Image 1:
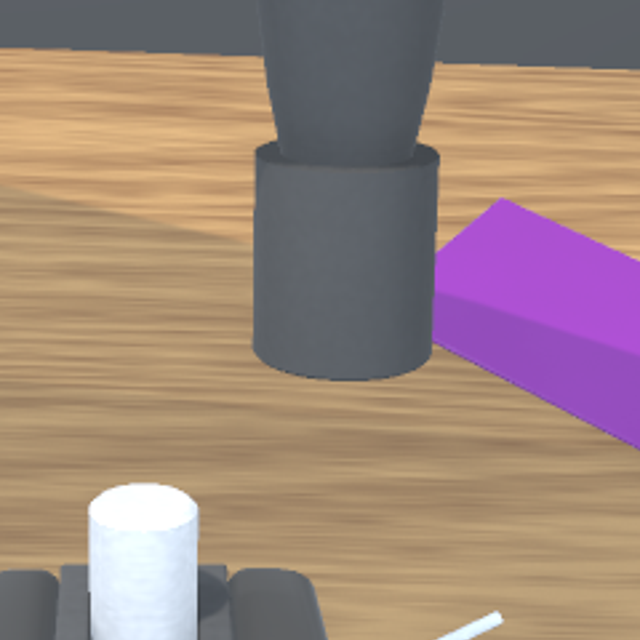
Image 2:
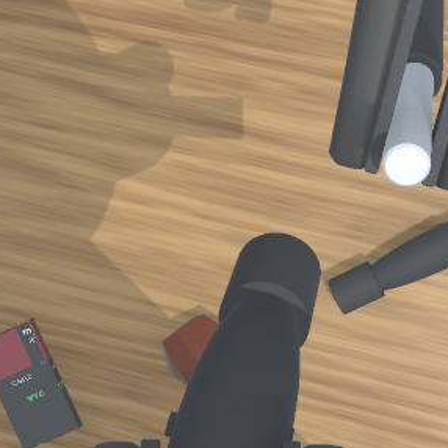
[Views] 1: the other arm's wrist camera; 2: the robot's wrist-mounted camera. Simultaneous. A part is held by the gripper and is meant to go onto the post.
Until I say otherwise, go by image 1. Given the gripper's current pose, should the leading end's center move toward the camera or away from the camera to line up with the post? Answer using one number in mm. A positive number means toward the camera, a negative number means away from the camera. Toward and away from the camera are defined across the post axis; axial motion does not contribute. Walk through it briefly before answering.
Image 1: leading end at (341, 352), post at (143, 502)
Image 2: leading end at (278, 269), post at (406, 166)
Let g be the gap along the axis, d the offset away from image 1's camera, and s the offset to the right in image 1
s ≈ 13.6 mm
In image 1 it looks 11.1 mm out along the axis: 0.92 g + 0.39 d - 0.03 s = 11.1
In image 2 it looks 17.6 mm out along the axis: 0.42 g + 0.88 d - 0.21 s = 17.6
Solving: g = 3.3 mm, d = 21.7 mm
=> 21.7
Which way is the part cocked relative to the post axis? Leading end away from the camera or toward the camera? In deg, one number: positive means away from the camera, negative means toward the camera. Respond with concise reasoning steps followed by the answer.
Leading end at (341, 352)
20 mm back along its center line: (348, 89)
If it were straight, that would be at (348, 89)
The difference has a component of 0.5 px toward the camera
At about 2.43 px/mm, that's 0.5 / 2.43 = 0.2 mm
Its back end leans asin(0.2 / 20) = 1° that way, so its leading end points away from the camera
=> 1
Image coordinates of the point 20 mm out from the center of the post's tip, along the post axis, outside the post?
(141, 198)
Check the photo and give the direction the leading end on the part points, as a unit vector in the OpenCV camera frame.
[0.01, 0.96, 0.28]
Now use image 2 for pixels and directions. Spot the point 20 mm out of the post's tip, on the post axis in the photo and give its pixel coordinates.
(400, 229)
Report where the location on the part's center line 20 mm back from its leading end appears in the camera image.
(258, 339)
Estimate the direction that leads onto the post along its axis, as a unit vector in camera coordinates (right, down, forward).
[0.21, -0.48, 0.85]
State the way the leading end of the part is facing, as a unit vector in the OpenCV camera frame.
[0.20, -0.47, 0.86]
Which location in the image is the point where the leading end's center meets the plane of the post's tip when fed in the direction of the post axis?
(281, 259)
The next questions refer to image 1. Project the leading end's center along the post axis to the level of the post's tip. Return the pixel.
(340, 392)
